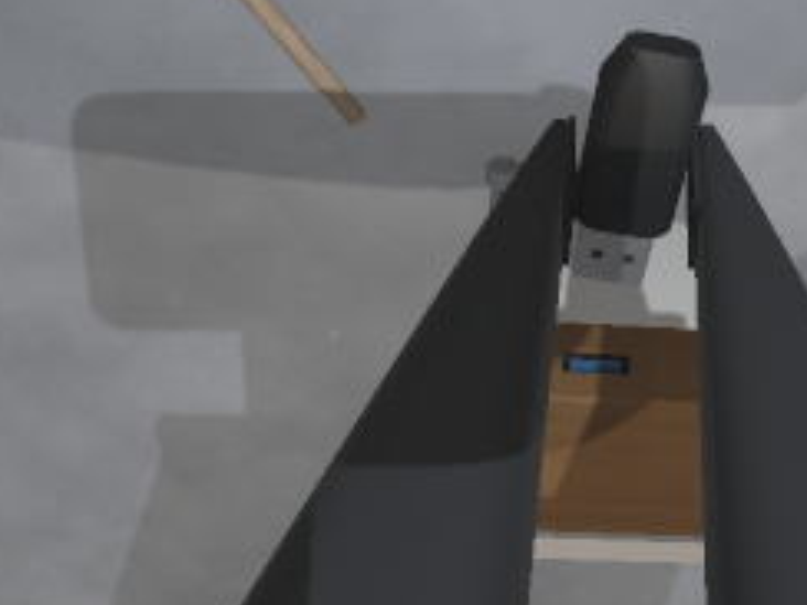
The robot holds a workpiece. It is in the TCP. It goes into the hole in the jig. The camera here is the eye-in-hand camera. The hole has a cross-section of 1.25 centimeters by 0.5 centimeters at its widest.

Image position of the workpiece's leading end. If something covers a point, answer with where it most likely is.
[607, 273]
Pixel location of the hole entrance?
[596, 363]
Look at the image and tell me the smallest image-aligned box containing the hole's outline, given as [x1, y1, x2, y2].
[562, 352, 629, 375]
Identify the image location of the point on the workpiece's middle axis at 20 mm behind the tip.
[630, 180]
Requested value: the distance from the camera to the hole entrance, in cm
21.1 cm
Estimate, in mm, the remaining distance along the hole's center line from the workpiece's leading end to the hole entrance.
26.2 mm
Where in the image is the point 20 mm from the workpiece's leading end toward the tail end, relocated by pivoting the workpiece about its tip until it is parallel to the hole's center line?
[616, 181]
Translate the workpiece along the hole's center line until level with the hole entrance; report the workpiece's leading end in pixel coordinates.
[596, 378]
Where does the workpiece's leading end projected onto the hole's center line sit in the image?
[606, 259]
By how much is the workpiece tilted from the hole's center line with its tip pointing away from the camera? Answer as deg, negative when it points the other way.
-2
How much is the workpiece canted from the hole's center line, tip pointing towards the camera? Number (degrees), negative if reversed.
2
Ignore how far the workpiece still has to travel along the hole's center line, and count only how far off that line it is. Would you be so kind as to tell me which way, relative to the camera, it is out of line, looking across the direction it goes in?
Toward the camera
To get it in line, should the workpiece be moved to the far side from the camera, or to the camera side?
To the far side from the camera, 3.6 mm.
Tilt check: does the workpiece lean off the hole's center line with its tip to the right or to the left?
Left
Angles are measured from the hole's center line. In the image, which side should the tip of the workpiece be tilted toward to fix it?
Right
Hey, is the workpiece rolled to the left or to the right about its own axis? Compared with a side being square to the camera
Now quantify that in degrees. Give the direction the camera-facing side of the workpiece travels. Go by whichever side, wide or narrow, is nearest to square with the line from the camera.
7° right
